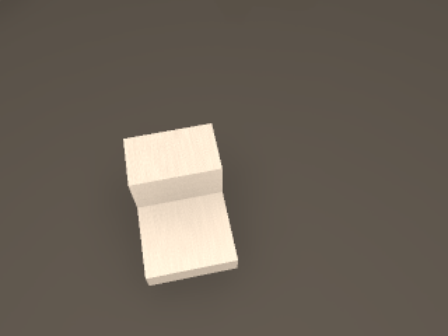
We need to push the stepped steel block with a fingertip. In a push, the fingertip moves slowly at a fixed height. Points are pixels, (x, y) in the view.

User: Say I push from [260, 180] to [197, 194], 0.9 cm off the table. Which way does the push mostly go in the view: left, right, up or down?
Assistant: left

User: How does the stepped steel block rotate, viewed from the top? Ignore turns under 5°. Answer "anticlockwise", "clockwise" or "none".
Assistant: none
